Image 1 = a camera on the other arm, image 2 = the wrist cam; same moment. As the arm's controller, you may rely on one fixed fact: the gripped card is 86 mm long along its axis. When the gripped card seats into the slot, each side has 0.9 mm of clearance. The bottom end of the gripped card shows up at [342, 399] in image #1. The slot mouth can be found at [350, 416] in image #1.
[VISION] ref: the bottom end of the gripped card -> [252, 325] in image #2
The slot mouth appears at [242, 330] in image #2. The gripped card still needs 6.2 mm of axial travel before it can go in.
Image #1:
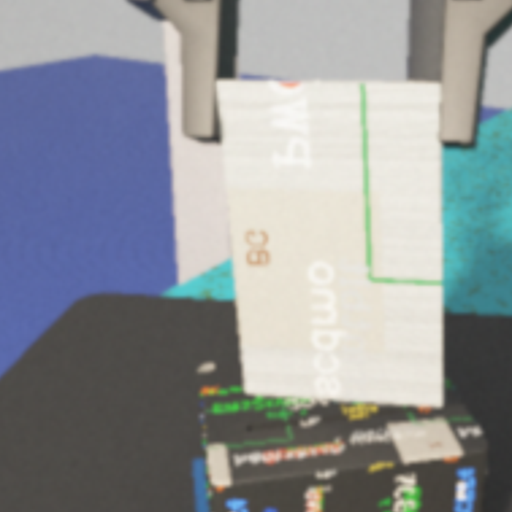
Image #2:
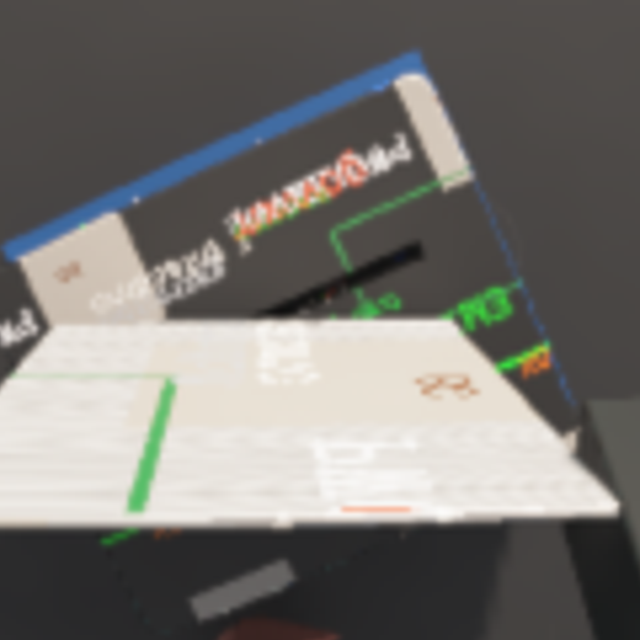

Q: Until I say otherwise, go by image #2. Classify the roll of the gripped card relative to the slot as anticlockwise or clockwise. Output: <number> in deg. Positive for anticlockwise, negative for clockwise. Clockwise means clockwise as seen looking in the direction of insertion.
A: -24

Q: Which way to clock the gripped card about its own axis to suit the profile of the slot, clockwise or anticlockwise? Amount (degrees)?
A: Anticlockwise, 24°

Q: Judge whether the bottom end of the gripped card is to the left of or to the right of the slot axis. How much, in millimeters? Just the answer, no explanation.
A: Right, 2 mm

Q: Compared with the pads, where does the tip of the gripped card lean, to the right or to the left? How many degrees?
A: 0°

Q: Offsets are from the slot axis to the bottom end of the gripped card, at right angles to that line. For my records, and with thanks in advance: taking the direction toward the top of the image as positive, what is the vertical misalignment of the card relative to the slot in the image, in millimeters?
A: +2 mm

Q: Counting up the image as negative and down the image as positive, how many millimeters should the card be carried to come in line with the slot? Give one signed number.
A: +2 mm

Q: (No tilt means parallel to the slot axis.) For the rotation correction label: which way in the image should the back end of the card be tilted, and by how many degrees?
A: Left, 3°

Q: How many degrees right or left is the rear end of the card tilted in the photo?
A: 3° right.
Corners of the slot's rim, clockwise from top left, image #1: [246, 425], [445, 403], [448, 408], [247, 430]
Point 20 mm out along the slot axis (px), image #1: [351, 351]
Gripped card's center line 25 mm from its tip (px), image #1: [338, 315]
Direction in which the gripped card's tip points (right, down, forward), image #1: [0.02, 0.94, 0.35]
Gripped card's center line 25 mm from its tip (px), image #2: [252, 360]
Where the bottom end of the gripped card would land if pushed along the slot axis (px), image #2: [254, 318]
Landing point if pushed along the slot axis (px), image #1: [342, 419]

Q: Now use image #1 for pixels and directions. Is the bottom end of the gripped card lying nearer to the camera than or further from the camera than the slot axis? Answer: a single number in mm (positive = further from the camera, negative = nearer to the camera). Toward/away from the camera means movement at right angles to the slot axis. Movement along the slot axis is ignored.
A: -1

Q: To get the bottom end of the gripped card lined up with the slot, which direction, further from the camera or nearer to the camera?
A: Further
